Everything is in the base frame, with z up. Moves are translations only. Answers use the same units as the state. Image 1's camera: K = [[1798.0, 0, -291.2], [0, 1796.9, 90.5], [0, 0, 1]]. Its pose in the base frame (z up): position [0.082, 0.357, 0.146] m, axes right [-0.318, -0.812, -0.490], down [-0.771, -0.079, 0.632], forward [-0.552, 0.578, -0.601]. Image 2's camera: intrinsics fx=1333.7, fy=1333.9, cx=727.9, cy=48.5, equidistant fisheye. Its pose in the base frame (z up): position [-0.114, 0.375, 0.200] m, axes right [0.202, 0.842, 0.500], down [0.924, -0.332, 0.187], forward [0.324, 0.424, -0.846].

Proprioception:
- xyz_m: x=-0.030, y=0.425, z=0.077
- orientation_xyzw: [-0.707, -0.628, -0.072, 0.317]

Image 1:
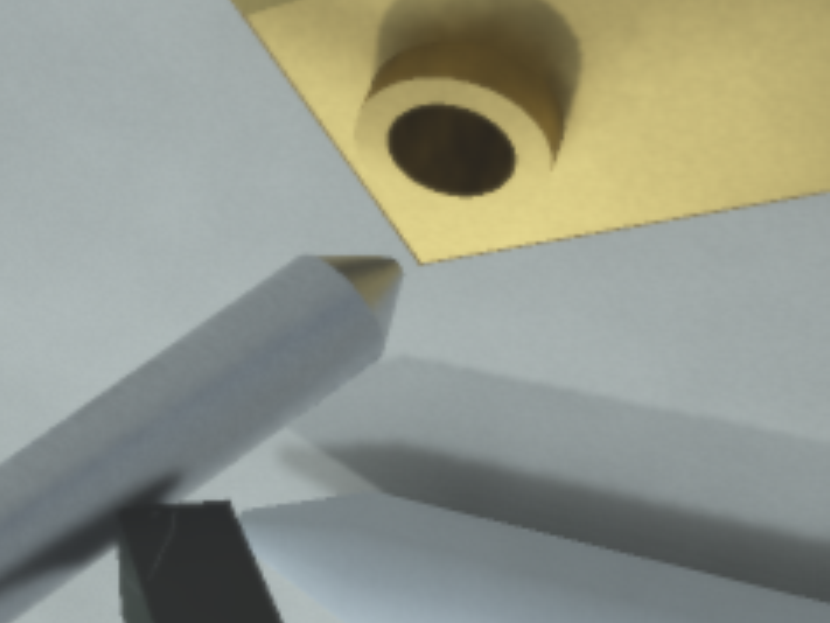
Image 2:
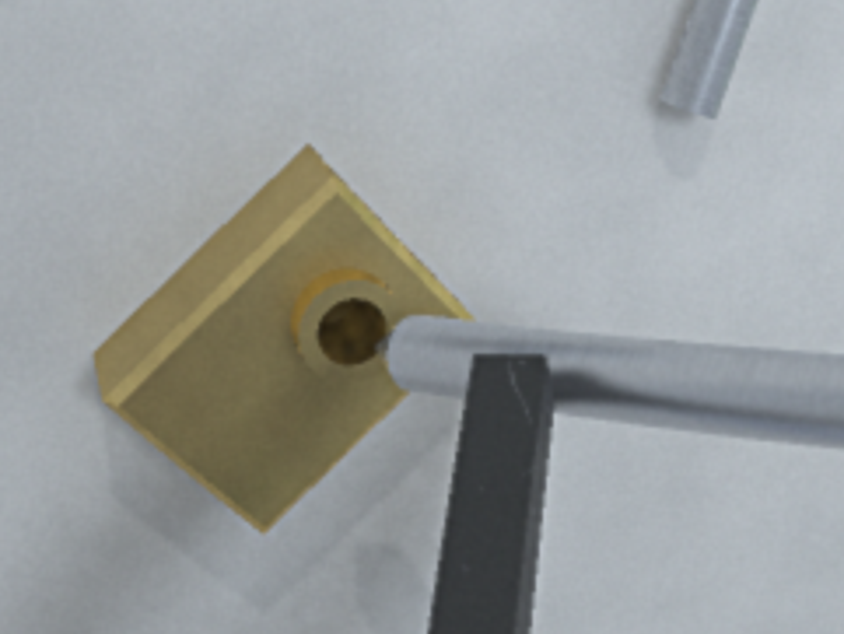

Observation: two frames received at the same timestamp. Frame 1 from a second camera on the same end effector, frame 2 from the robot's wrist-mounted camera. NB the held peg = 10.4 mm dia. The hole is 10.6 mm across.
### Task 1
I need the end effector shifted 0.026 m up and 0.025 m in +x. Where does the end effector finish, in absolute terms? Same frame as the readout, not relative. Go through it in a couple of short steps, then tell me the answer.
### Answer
Now at x=-0.030, y=0.425, z=0.077
Move by x=0.025, y=0.000, z=0.026
x: -0.030 + 0.025 = -0.005
y: 0.425 + 0.000 = 0.425
z: 0.077 + 0.026 = 0.103
So: x=-0.005, y=0.425, z=0.103
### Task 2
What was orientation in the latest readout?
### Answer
[-0.707, -0.628, -0.072, 0.317]
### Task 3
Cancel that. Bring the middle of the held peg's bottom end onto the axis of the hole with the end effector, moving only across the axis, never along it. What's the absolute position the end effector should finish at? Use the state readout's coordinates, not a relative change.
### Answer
x=-0.028, y=0.423, z=0.077
